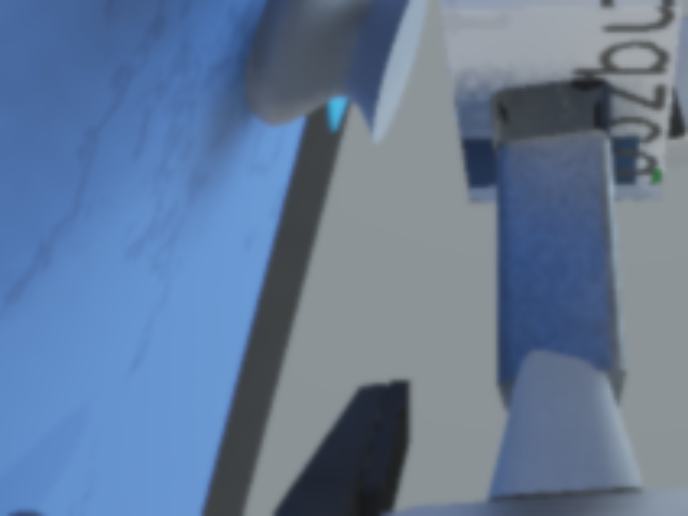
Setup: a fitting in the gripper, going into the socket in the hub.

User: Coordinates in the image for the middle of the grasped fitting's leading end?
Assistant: [553, 168]

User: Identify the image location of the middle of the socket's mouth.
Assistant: [551, 134]

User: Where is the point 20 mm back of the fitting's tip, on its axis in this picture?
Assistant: [560, 356]

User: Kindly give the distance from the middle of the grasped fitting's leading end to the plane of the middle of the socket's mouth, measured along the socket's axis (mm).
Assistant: 5.7

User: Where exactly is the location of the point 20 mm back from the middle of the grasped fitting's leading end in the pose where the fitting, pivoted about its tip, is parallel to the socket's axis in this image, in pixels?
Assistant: [554, 349]

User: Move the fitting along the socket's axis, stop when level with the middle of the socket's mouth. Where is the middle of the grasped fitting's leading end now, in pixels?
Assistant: [553, 123]

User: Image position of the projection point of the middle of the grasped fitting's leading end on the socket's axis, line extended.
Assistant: [551, 178]

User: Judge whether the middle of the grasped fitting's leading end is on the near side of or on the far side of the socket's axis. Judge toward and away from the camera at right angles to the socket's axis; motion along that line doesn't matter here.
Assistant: near side

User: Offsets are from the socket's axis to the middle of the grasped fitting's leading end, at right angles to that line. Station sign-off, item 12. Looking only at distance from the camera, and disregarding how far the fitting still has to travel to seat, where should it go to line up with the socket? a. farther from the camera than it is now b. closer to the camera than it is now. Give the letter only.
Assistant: a

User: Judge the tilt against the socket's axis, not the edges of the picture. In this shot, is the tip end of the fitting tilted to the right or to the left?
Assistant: It's tilted to the left.

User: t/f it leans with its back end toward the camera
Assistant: false

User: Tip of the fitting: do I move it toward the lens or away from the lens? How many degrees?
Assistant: Away from the lens, 8°
